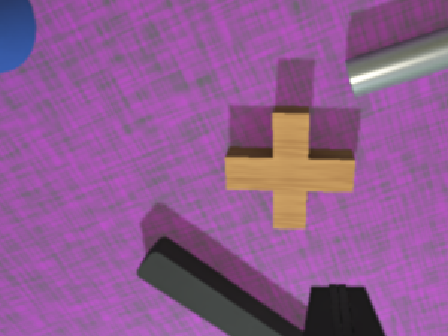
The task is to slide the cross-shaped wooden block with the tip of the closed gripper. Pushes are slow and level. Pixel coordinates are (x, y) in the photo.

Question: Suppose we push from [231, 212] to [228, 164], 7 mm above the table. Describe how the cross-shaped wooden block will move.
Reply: It slides, and turns clockwise by about 25° (seen from above).
